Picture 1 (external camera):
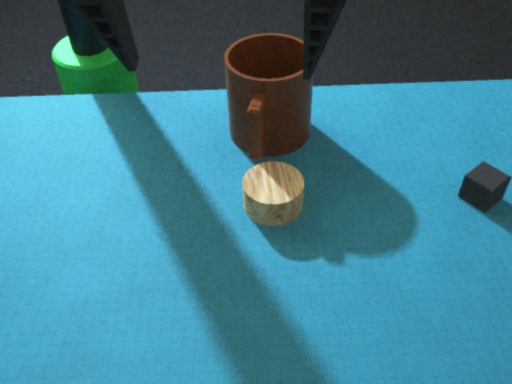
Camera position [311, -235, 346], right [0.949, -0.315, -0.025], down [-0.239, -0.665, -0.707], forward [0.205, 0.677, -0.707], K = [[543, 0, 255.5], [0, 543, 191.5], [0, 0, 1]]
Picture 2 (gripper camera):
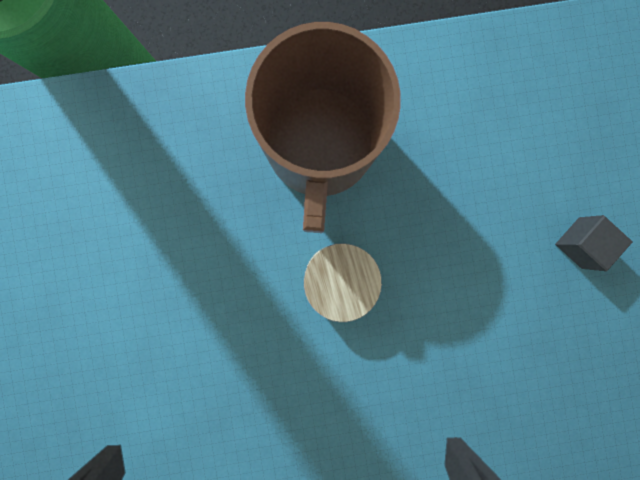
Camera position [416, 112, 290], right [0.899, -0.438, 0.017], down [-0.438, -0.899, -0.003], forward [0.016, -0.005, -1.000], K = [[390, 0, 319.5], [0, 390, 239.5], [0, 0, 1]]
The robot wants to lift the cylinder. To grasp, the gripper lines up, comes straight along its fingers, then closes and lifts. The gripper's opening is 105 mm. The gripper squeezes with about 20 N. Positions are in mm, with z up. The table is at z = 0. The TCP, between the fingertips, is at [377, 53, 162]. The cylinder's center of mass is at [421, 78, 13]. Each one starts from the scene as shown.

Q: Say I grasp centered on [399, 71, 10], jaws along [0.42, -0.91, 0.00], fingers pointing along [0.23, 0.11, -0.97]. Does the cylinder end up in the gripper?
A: No.

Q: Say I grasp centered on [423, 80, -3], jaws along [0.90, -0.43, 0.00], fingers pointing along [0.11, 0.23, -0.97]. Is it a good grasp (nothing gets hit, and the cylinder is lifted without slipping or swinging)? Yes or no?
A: No

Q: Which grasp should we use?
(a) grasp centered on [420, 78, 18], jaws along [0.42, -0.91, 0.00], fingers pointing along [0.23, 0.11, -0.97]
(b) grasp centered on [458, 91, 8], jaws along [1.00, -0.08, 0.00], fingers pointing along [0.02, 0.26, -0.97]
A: (a)

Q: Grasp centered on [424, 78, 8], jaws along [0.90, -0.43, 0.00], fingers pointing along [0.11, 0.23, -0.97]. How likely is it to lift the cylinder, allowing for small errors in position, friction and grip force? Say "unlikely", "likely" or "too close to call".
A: likely

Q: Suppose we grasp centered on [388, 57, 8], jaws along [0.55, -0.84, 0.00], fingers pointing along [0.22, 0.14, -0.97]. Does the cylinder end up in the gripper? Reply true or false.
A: false

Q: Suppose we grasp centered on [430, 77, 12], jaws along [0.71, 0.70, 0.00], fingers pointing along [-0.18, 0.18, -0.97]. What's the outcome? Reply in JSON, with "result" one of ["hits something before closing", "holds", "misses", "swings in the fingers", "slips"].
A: {"result": "holds"}

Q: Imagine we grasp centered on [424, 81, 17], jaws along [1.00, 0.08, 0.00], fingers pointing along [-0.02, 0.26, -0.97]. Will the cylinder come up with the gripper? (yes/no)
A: yes

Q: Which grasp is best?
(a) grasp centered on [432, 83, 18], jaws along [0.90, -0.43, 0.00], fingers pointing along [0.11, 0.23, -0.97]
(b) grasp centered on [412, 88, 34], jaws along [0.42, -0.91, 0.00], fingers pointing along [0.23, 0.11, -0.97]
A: (a)

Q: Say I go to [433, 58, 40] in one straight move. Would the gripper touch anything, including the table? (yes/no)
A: no

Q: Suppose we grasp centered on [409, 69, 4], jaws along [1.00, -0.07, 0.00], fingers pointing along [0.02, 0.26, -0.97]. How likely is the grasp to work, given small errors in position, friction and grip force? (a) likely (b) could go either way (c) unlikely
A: a

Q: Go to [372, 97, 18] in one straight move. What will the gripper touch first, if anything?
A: The cylinder
